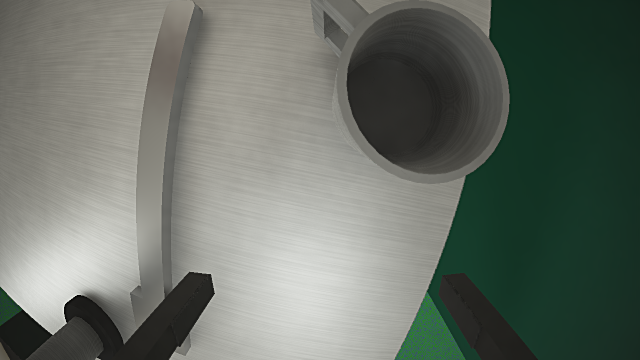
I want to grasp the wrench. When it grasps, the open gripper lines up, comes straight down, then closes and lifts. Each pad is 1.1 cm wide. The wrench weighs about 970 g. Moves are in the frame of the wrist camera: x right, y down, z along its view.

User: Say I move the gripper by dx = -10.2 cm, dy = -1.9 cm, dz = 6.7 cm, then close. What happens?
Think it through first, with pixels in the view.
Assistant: Open fingertips: (131, 217) and (253, 224)
Their height above the table: 0.6 cm
Way in: clear.
The fingers overlap it by 0.8 cm from their tips.
Width at the pads: 2.6 cm
Once gripped, the pads press on it about 5° from head-on.
Weight: about 970 g
Center of mass: (153, 218), 0.1 cm horizontally from the middle of where it's gripped
The pads can hold that.
Answer: It's held firmly, and lifts cleanly.

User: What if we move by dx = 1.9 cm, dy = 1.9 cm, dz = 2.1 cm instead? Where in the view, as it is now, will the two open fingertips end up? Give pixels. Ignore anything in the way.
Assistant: (262, 304) and (451, 298)

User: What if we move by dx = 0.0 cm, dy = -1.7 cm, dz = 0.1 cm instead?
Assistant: (210, 250) and (442, 250)

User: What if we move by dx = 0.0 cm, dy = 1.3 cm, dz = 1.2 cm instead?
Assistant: (223, 298) and (428, 299)

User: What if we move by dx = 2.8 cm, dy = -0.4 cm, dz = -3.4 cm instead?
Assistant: (251, 315) and (530, 294)

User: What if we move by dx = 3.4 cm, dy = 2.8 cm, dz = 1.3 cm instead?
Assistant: (287, 326) and (476, 313)

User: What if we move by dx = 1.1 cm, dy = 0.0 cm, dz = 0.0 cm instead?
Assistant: (234, 286) and (460, 282)

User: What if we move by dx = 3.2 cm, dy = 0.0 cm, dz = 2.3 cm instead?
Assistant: (285, 272) and (472, 265)
